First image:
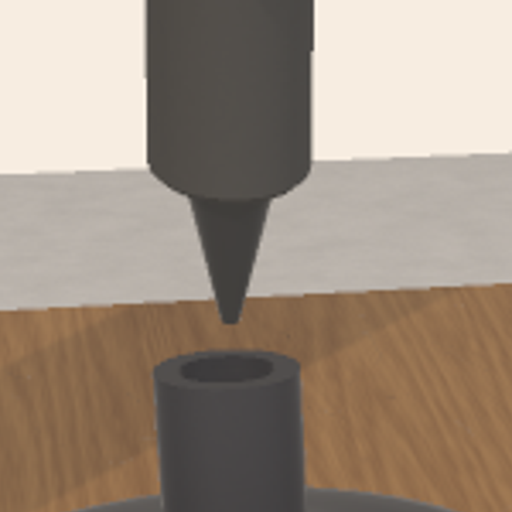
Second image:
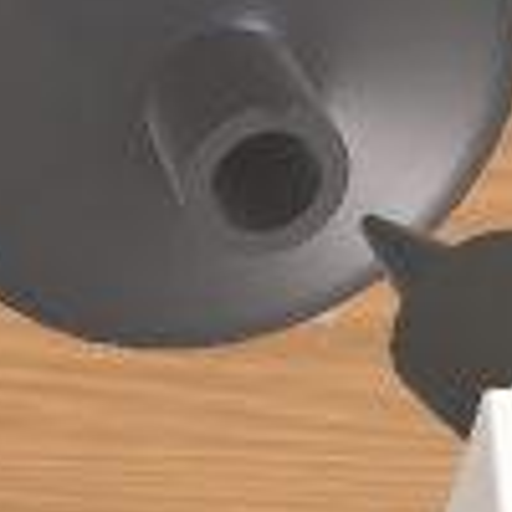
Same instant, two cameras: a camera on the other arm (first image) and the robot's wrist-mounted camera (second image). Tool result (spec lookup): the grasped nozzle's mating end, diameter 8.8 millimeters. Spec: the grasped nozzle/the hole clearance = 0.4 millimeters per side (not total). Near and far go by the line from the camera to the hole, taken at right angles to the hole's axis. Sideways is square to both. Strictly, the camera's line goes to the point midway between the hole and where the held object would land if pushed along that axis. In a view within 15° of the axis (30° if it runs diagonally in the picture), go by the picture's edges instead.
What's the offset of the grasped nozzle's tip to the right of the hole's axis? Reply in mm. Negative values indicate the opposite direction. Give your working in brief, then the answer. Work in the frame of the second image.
Leading end at (369, 223), hole at (266, 182)
Gap along the axis ≈ 6.8 mm
Pushed straight in, it lands at (346, 186)
Its miss has a component of 67.8 px to the right
Scale that way ≈ 12.25 px/mm
Offset = 67.8 / 12.25 = 5.5 mm
Final answer: 5.5
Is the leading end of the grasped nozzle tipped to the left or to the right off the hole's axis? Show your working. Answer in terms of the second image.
Leading end at (369, 223)
20 mm back along its center line: (503, 339)
If it were straight, that would be at (443, 347)
The difference has a component of 57.0 px to the right
At about 14.04 px/mm, that's 57.0 / 14.04 = 4.1 mm
Its rear end leans asin(4.1 / 20) = 12° that way, so its leading end points to the left
Final answer: Left
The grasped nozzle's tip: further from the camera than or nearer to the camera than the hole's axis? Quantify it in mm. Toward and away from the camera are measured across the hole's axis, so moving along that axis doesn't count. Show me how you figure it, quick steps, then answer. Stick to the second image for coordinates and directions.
The second image: leading end at (369, 223), hole at (266, 182)
The first image: leading end at (230, 320), hole at (226, 369)
Let g be the gap along the axis, d the offset away from the second image's camera, and s the offset to the right in the second image
s ≈ 5.5 mm
In the second image it looks 7.0 mm out along the axis: 0.51 g + 0.86 d - 0.03 s = 7.0
In the first image it looks 4.6 mm out along the axis: 0.96 g - 0.19 d - 0.21 s = 4.6
Solving: g = 6.8 mm, d = 4.3 mm
Final answer: 4.3 mm further
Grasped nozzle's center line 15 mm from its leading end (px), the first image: (229, 177)
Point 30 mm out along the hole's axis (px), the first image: (209, 63)
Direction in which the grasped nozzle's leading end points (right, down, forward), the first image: [-0.10, 0.82, 0.56]
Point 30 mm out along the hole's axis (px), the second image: (364, 366)
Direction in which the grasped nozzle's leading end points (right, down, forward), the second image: [-0.29, -0.55, 0.79]
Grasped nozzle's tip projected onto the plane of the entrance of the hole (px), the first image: (234, 389)
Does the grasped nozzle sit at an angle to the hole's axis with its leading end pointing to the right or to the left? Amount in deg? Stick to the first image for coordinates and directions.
3° left
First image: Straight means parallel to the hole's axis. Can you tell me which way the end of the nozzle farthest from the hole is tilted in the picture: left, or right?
Right
